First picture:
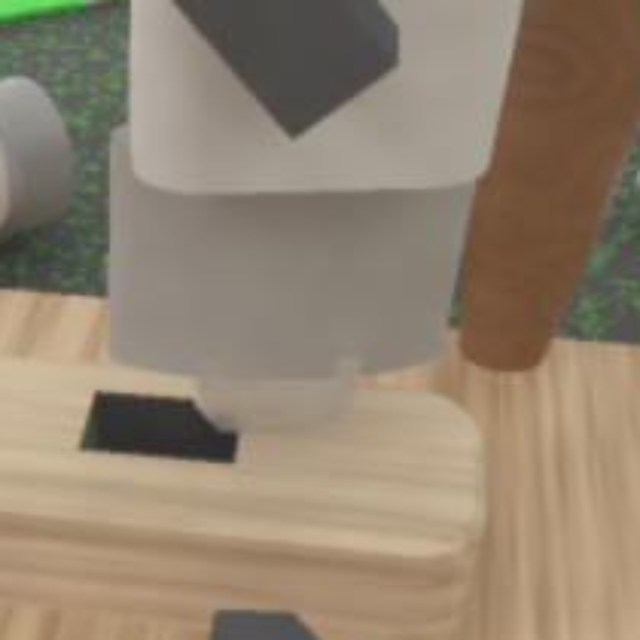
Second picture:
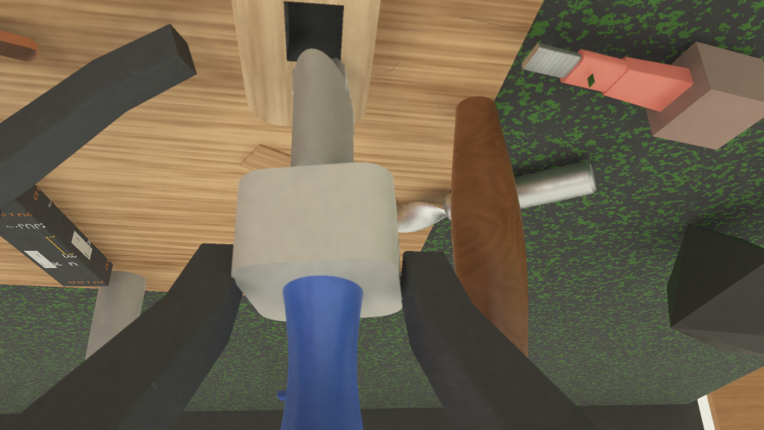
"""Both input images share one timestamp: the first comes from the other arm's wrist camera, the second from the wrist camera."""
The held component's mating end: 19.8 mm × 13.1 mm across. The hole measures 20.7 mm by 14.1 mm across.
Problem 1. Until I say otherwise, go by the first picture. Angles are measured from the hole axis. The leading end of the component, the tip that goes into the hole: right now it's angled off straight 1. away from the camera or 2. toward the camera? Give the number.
2
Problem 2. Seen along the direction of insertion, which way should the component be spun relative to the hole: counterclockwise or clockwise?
It should be spun clockwise.
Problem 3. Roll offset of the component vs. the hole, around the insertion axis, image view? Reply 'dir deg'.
ccw 9.7
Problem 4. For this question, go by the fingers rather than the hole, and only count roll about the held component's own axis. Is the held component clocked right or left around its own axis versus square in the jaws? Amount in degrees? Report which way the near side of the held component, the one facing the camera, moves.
right, 9.7°
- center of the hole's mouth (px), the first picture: (162,426)
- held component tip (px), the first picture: (265,413)
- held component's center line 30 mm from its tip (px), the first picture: (287,206)
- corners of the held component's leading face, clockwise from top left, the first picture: (215,397), (309,396), (317,431), (219,431)
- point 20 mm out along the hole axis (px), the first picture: (166,298)
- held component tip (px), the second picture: (325,74)
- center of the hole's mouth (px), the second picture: (313,34)
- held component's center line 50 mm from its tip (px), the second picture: (323,246)
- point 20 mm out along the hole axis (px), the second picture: (309,99)
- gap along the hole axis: 1.3 mm
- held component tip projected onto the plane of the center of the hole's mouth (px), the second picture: (325,71)
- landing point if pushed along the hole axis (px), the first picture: (264,421)
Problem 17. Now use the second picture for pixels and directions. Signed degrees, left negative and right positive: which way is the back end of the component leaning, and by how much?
+1.9°
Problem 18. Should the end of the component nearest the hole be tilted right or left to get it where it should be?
right
